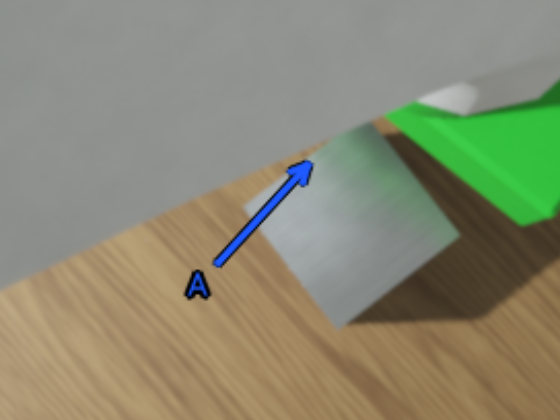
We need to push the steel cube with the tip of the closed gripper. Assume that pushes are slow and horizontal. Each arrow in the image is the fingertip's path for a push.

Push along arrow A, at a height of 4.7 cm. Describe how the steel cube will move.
It slides, and turns clockwise by about 40° (seen from above).
